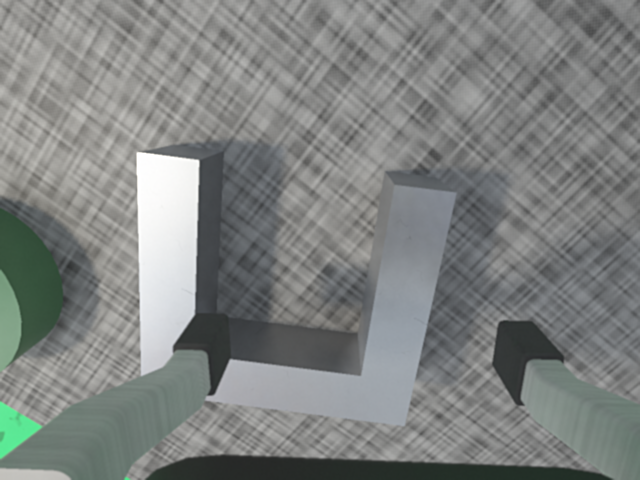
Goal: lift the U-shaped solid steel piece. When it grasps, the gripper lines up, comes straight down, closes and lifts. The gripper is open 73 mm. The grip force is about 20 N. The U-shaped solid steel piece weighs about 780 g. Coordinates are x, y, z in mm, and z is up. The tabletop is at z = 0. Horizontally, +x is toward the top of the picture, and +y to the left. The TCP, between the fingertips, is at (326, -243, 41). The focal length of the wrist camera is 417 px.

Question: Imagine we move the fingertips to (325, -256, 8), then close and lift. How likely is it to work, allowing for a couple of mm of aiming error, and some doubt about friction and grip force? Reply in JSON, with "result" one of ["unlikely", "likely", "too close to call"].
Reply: {"result": "likely"}

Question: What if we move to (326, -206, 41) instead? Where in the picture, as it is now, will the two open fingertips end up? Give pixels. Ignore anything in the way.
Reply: (101, 333) and (358, 340)

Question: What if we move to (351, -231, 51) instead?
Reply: (161, 266) and (471, 272)

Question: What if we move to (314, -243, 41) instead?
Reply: (231, 373) and (487, 380)

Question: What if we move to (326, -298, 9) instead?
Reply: (408, 293) and (625, 297)
